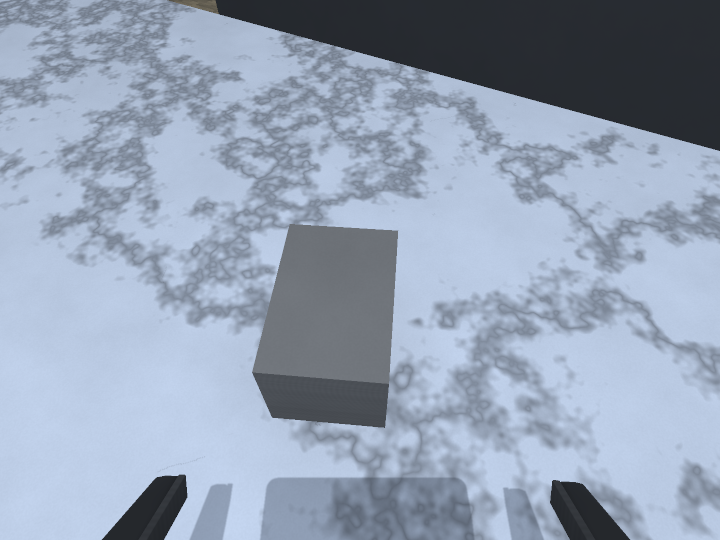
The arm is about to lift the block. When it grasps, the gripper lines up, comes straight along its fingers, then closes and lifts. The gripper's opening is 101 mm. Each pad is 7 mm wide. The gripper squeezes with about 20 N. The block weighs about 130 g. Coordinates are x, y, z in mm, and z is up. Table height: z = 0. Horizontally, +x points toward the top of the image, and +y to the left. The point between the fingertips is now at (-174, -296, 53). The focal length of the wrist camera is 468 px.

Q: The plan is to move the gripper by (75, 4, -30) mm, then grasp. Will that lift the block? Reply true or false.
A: true

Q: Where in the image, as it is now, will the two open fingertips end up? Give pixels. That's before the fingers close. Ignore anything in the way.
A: (238, 314) and (475, 316)

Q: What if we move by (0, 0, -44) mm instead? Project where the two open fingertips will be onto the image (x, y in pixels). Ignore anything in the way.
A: (224, 515) and (511, 520)

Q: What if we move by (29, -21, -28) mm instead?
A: (285, 417) and (563, 421)

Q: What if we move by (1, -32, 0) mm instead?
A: (300, 482) and (665, 487)

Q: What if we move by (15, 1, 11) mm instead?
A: (182, 419) and (545, 424)
